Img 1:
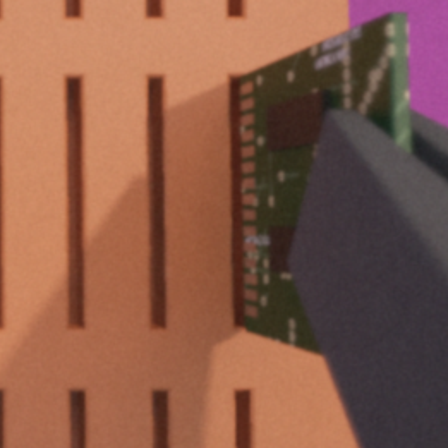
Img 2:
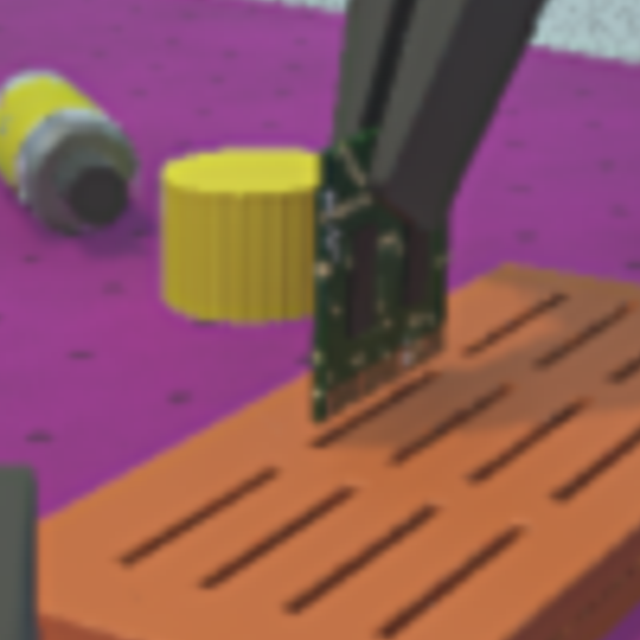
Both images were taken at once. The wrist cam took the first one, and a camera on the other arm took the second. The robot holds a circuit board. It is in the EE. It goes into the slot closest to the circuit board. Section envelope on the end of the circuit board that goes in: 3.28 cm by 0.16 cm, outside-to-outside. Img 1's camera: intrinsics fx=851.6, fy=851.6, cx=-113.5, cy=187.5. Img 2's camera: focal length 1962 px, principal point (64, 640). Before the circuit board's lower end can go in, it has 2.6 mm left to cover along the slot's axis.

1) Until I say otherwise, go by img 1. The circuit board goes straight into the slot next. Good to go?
Yes. It's lined up and straight, so slide it straight in.
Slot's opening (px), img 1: (240, 202)
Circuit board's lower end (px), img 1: (248, 202)
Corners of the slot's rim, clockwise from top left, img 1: (229, 76), (245, 75), (250, 329), (234, 329)
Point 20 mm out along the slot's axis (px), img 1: (314, 198)
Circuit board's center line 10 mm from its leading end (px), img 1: (283, 201)
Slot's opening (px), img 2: (379, 405)
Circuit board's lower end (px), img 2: (380, 386)
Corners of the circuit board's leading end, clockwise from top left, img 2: (309, 424), (434, 350), (444, 352), (321, 426)
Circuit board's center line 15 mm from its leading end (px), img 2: (384, 274)
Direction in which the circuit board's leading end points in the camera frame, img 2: [0.04, 0.89, 0.46]
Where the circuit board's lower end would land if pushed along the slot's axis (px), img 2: (379, 405)
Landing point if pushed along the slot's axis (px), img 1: (240, 203)
